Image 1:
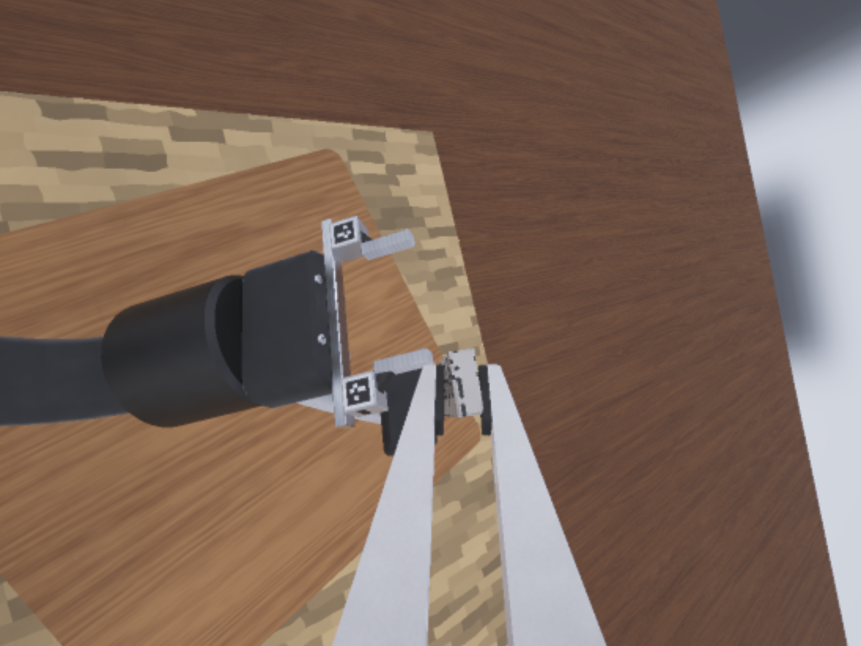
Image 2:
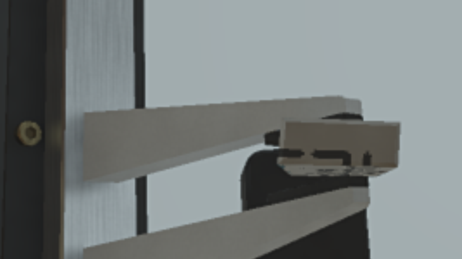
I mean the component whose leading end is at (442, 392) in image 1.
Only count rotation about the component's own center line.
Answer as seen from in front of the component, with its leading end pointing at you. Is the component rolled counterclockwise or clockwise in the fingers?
Clockwise
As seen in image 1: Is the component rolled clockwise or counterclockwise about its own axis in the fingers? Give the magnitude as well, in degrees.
Counterclockwise, 8 deg
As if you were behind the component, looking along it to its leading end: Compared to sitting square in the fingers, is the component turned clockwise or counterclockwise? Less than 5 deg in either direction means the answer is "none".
Counterclockwise
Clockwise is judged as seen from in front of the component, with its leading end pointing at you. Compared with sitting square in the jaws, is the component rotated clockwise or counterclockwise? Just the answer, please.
Clockwise
